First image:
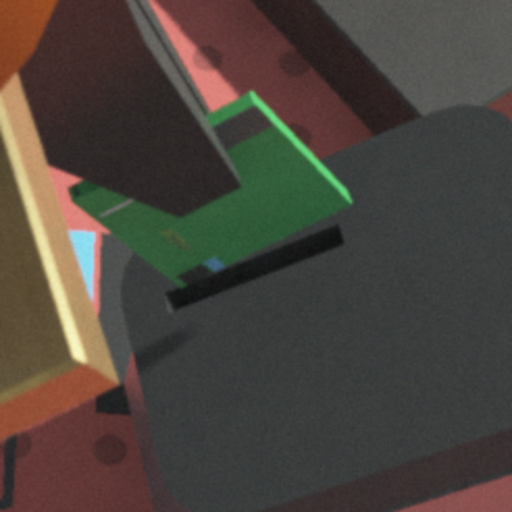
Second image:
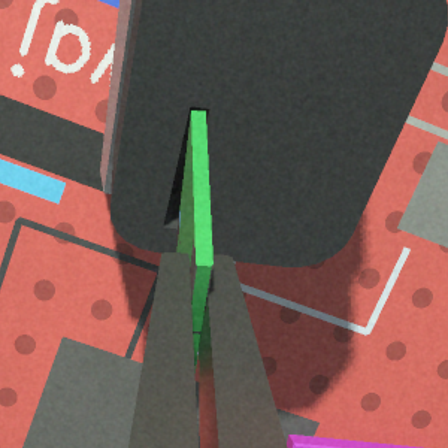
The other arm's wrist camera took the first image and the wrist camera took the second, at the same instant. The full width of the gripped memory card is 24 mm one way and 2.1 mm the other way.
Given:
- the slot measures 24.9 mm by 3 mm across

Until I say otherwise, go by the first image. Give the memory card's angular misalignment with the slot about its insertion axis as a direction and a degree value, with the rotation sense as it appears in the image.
anticlockwise 5.3 deg
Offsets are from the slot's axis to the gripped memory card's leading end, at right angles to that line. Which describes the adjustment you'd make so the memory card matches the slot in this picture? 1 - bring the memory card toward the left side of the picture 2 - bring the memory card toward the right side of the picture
1
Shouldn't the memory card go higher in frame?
No
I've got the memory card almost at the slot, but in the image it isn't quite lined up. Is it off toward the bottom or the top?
top
